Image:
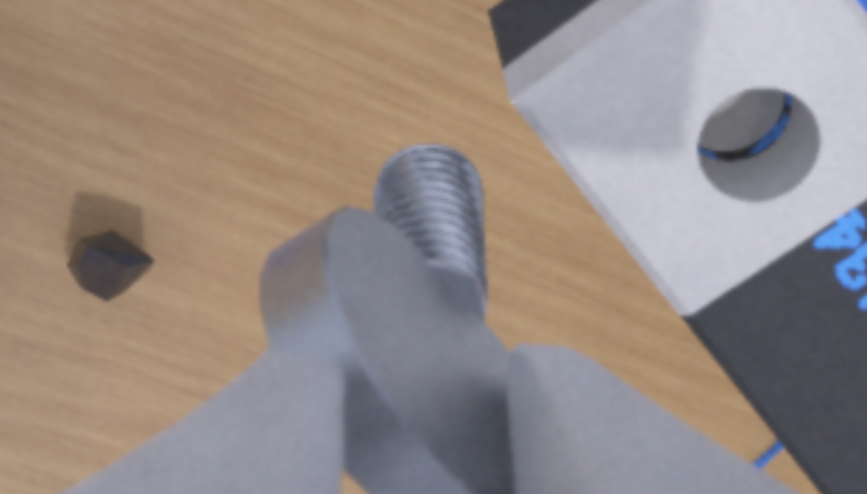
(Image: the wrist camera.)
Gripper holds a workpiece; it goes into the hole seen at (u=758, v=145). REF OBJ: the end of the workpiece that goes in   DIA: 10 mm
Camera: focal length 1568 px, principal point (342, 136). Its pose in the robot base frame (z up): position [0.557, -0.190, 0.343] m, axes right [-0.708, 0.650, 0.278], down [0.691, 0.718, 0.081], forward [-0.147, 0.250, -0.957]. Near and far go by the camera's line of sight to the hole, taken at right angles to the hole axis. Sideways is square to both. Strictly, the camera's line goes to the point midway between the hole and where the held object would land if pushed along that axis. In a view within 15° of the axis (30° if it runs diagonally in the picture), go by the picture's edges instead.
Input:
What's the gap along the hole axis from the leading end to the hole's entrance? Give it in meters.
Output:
0.0010 m

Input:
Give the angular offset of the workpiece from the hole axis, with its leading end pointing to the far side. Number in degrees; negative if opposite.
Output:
-8

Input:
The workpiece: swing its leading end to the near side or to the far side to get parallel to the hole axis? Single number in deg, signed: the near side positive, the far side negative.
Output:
-8

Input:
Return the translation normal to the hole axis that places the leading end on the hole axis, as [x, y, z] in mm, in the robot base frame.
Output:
[-23.0, 16.2, 9.7]

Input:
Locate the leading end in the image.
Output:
(428, 187)

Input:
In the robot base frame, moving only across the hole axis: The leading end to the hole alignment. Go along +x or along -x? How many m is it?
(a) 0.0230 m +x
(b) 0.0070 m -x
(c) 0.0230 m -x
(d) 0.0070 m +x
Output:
c

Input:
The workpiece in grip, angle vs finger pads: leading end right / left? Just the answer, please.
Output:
right

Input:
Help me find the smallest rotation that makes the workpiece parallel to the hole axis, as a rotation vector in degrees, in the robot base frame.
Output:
[6, -8, -2]

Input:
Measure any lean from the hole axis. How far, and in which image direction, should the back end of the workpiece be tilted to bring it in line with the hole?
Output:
6° to the right

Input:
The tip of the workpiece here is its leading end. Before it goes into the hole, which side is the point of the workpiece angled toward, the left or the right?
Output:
It's angled toward the right.

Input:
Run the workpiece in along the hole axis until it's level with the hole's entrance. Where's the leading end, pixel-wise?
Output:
(428, 183)

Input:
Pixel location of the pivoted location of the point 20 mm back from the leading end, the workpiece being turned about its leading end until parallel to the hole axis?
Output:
(437, 283)

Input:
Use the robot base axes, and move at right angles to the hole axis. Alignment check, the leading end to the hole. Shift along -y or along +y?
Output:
+y

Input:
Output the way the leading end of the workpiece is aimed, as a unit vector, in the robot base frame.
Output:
[-0.51, -0.11, -0.85]

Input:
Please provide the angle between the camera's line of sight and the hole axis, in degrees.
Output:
24
